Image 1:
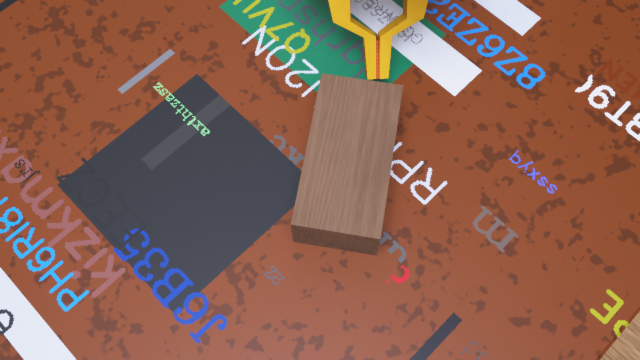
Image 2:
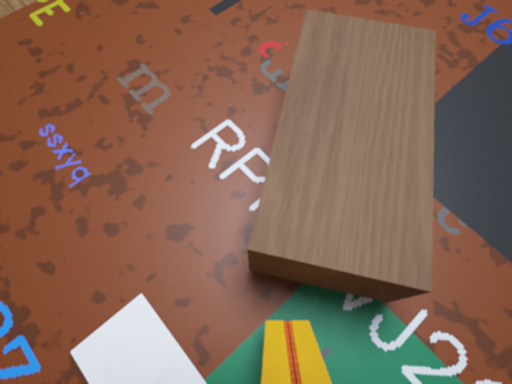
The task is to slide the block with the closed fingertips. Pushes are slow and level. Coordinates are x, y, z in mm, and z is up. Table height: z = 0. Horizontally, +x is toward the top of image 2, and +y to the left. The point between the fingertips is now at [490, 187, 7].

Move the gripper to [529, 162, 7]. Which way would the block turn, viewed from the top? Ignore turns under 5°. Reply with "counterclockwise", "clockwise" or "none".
counterclockwise
